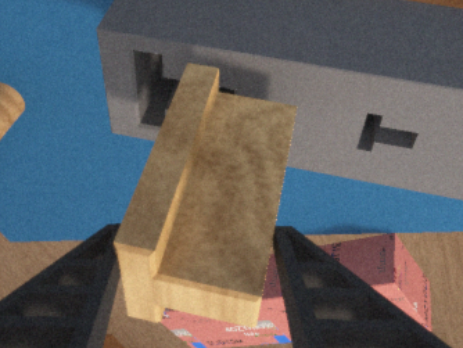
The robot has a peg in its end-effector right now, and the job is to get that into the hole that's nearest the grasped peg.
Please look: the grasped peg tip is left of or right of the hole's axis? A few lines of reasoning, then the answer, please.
Tip at (241, 111), hole at (183, 99)
Gap along the axis ≈ 7.9 mm
Pushed straight in, it lands at (246, 92)
Its miss has a component of 56.9 px right
Scale that way ≈ 3.34 px/mm
Offset = 56.9 / 3.34 = 17.0 mm
=> right
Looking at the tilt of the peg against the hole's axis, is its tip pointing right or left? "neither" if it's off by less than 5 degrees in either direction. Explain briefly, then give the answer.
Tip at (241, 111)
50 mm back along its center line: (197, 263)
If it were straight, that would be at (197, 263)
The difference has a component of 0.0 px left
At about 4.49 px/mm, that's 0.0 / 4.49 = 0.0 mm
Its rear end leans asin(0.0 / 50) = 0° that way
=> neither
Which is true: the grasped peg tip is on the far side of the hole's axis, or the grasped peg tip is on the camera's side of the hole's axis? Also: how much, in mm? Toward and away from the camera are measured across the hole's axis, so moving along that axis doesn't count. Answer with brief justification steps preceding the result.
Tip at (241, 111), hole at (183, 99)
Gap along the axis ≈ 7.9 mm
Pushed straight in, it lands at (246, 92)
Its miss has a component of 26.7 px towards the camera
Scale that way ≈ 2.39 px/mm
Offset = 26.7 / 2.39 = 11.2 mm
=> 11.2 mm to the camera's side
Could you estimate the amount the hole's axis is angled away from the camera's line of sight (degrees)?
46
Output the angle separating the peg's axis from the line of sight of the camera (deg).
45
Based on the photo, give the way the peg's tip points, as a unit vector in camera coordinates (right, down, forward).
[0.22, -0.69, 0.69]
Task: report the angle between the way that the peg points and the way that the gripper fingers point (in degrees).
32
